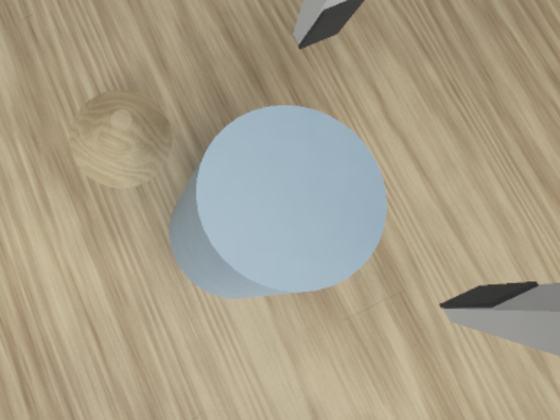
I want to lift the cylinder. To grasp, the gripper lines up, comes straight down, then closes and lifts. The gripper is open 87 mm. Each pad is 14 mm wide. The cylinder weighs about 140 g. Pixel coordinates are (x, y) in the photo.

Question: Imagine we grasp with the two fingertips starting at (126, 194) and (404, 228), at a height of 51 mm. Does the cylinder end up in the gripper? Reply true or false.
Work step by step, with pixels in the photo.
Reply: Way in: clear.
The fingers overlap it by 28 mm from their tips.
Width at the pads: 50 mm
Once gripped, the pads press on it head-on.
Weight: about 140 g
Center of mass: (256, 217), 1 mm horizontally from the middle of where it's gripped
The pads can hold that.
Answer: true
